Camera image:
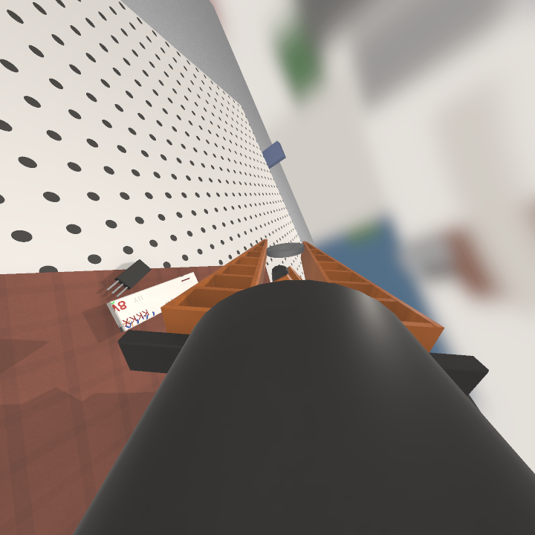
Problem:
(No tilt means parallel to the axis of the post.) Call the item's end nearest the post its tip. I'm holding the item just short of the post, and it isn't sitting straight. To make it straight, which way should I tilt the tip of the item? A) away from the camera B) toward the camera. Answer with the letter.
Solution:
A
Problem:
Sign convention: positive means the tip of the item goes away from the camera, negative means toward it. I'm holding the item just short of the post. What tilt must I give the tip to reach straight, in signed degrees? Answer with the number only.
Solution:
3.3
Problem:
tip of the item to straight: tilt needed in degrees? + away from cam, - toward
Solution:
+3.3°
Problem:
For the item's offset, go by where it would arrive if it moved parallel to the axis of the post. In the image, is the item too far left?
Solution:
No
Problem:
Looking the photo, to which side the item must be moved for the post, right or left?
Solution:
Left
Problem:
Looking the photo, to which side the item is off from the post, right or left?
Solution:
Right
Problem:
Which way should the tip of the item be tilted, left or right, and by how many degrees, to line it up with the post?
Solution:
Left, 5.8 degrees
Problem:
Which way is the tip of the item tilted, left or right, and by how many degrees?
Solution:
Right, 5.8 degrees
